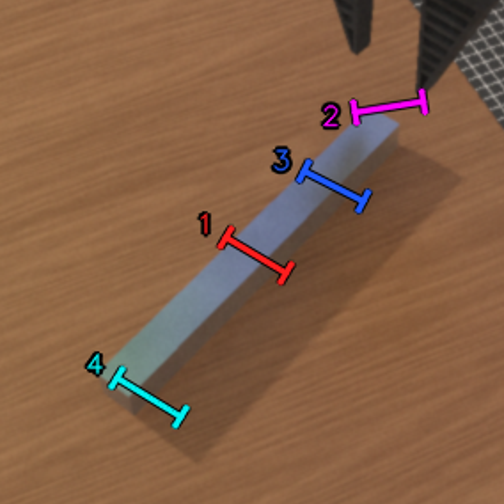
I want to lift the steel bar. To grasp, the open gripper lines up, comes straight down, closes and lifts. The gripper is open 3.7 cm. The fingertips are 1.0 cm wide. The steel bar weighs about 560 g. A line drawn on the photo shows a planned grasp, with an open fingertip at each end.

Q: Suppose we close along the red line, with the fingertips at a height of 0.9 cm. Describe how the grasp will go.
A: It's held firmly, and lifts cleanly.
